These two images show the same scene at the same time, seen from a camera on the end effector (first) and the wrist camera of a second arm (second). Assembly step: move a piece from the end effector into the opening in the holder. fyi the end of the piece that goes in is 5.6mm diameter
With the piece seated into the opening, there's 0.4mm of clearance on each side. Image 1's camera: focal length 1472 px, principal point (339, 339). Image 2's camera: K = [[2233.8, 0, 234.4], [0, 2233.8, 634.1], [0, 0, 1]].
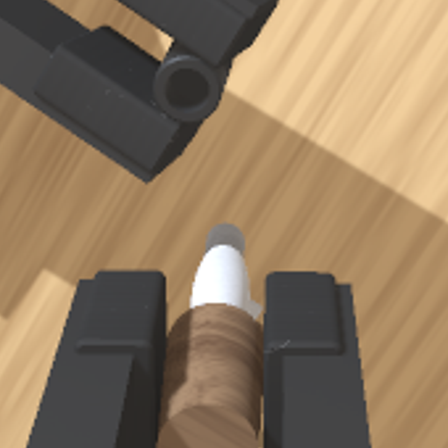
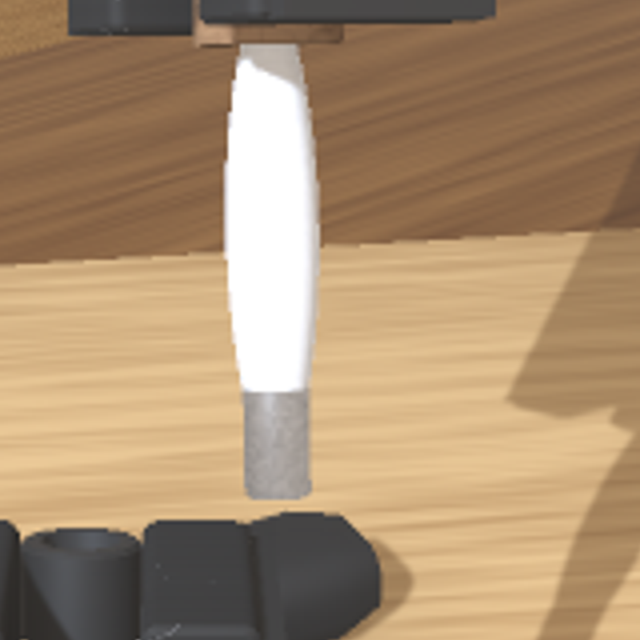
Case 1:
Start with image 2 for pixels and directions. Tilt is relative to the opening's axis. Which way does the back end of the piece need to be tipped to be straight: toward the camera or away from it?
The back end needs to be tipped toward the camera.

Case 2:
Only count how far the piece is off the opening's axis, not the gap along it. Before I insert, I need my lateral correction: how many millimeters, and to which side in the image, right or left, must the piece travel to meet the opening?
16.0 mm, left

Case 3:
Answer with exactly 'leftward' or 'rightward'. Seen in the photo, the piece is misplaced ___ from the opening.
rightward

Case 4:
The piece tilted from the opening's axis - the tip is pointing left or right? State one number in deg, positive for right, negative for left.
2

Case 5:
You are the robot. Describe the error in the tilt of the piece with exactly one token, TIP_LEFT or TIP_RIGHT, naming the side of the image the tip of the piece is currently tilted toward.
TIP_RIGHT

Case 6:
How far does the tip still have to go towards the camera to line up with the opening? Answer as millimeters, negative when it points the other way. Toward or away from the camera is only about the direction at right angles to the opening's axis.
16.3

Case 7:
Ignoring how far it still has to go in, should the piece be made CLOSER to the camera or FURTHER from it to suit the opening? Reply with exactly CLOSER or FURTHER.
CLOSER
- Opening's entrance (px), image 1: (187, 90)
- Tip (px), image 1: (225, 240)
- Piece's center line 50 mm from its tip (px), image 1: (212, 395)
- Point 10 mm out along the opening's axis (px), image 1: (178, 111)
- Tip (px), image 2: (278, 495)
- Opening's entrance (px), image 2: (81, 540)
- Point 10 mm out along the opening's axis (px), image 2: (81, 413)
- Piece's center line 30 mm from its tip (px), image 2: (270, 134)
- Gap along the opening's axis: 0.3 mm
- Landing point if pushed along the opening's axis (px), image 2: (278, 499)
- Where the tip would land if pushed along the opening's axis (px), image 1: (225, 239)

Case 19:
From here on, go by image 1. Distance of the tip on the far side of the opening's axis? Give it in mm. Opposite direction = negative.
19.7

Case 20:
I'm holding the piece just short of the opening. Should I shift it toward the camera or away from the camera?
I should shift it toward the camera.
